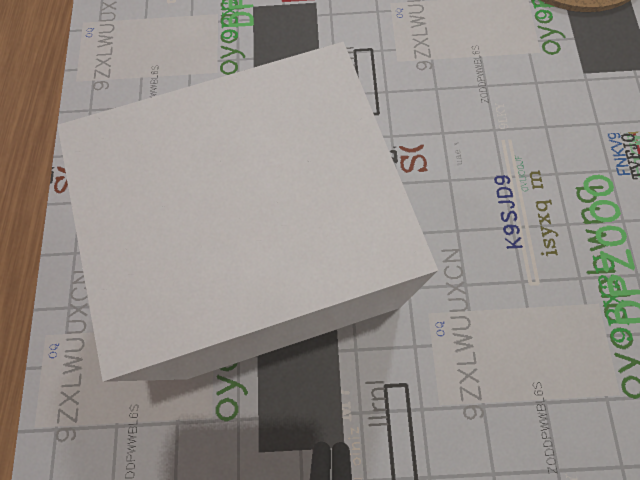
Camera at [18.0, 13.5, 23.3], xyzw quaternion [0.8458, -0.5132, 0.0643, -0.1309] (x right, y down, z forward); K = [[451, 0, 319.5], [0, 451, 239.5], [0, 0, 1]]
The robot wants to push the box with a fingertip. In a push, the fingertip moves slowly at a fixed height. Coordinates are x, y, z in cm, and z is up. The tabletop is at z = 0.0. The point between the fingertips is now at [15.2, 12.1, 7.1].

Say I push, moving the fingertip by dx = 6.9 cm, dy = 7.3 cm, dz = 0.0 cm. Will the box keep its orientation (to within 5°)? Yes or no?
Yes
